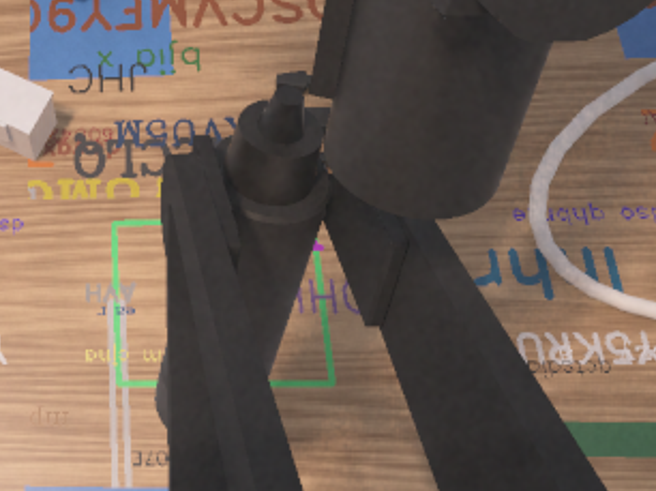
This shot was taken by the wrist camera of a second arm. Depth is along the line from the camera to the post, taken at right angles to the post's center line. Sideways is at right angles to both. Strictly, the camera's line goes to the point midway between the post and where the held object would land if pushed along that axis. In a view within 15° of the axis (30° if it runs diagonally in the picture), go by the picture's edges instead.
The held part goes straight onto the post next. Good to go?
No. Tilt the held part's tail end 4° to the right, pivoting on its leading end. Shift the held part 14.7 mm to the left and 19.8 mm away from the viewer. Then push it straight on.
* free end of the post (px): x=289, y=95
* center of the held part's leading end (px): x=409, y=158
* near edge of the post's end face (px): x=285, y=104
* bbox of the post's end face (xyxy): [274, 86, 303, 105]
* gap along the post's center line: 13.3 mm
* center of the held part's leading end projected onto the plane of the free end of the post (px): x=376, y=240
